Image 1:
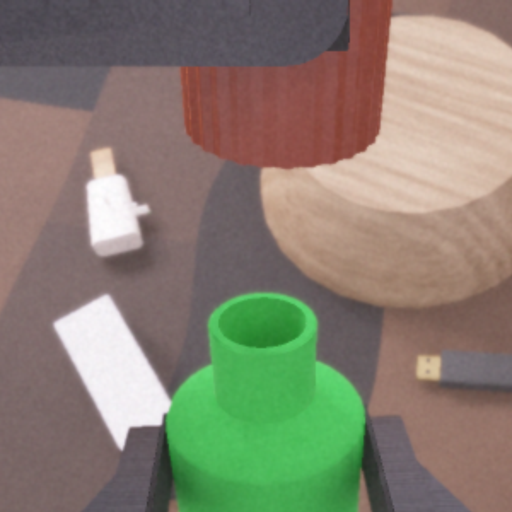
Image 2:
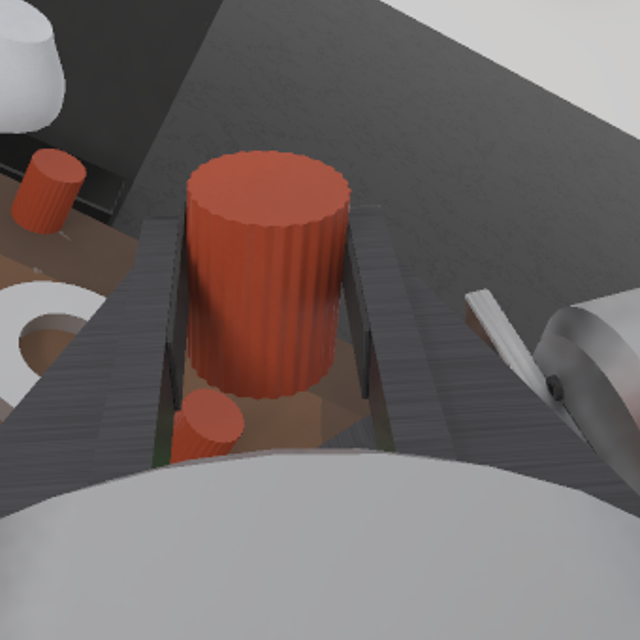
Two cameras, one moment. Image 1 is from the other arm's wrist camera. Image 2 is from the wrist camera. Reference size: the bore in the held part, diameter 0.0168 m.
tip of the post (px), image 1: x=262, y=321
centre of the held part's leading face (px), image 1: x=282, y=124
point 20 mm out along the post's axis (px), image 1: x=257, y=188
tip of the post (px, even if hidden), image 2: x=240, y=506
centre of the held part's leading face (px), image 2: x=261, y=349
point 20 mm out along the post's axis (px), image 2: x=238, y=414
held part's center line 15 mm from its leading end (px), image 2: x=265, y=265
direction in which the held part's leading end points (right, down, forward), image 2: [-0.07, 0.88, 0.46]
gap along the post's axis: 29.5 mm
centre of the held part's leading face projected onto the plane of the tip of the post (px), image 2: x=261, y=487
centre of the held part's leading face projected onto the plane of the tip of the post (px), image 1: x=285, y=337
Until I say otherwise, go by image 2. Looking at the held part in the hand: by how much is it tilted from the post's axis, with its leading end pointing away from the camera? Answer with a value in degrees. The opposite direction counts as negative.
-1
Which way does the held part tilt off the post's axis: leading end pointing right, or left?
left
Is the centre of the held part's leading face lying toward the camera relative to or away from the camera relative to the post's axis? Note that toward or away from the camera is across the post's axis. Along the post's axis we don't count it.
away
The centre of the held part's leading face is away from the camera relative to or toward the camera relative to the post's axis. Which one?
away
